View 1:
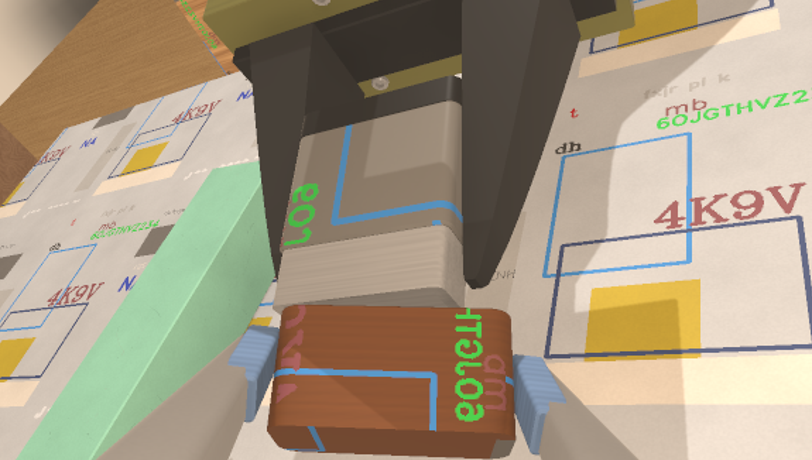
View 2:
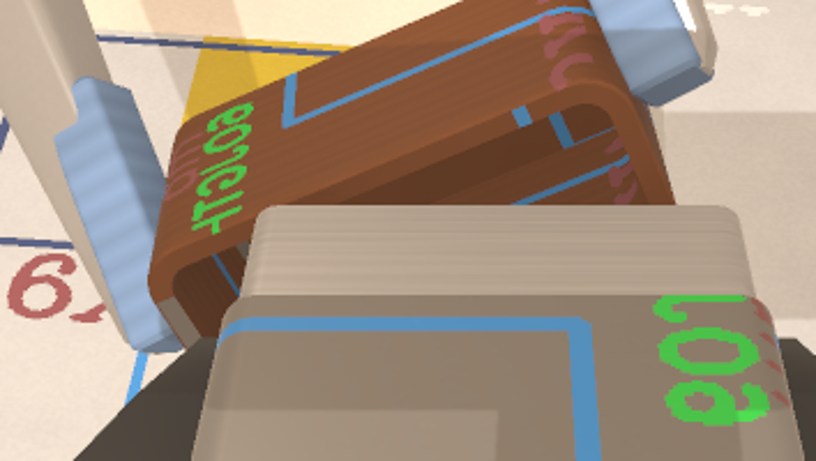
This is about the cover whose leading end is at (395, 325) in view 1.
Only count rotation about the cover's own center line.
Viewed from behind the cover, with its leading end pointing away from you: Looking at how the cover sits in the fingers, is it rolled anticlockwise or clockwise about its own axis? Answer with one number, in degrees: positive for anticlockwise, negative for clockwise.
7
